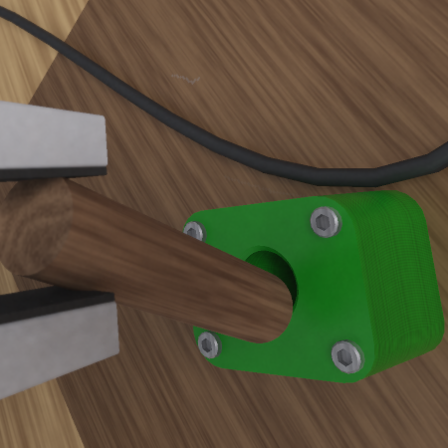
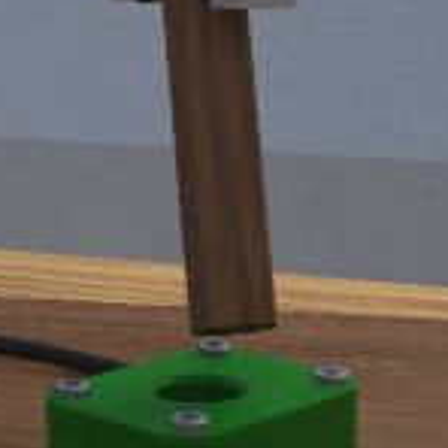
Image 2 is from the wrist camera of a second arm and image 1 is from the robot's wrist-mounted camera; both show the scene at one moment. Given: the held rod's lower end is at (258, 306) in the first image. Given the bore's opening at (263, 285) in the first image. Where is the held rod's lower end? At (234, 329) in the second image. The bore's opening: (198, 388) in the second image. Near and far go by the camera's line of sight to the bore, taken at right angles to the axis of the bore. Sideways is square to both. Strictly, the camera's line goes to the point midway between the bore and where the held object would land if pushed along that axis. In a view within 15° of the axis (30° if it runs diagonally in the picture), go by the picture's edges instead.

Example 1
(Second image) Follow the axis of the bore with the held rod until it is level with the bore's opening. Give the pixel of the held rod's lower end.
(233, 385)
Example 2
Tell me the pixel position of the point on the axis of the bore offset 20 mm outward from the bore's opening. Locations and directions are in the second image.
(199, 273)
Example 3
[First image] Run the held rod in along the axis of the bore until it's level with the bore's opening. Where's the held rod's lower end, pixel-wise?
(286, 299)
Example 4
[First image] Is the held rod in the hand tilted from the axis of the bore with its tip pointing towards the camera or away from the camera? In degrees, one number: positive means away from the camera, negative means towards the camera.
16
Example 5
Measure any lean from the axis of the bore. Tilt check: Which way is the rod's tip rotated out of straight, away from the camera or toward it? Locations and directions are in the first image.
The tip is rotated 16° away from the camera.
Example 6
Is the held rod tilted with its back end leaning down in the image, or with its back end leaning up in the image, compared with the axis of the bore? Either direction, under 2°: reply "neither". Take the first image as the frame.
Up
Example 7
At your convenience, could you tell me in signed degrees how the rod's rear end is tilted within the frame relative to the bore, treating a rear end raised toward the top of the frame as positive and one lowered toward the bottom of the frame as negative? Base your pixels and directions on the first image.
+15°
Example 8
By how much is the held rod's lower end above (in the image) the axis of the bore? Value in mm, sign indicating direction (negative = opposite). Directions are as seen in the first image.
-4
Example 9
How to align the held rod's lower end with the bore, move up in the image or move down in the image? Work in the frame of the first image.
Up
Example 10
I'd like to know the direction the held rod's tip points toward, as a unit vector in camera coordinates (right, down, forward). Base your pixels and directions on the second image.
[0.07, 0.98, -0.16]
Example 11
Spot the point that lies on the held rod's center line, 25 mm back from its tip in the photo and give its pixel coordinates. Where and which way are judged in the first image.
(195, 283)
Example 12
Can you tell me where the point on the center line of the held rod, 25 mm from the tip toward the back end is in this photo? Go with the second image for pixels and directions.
(221, 185)
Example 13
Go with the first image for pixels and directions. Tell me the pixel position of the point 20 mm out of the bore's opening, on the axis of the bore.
(203, 297)
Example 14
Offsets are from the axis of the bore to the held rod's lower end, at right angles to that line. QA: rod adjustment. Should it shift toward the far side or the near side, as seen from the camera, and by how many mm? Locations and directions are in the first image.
Far side, 5 mm
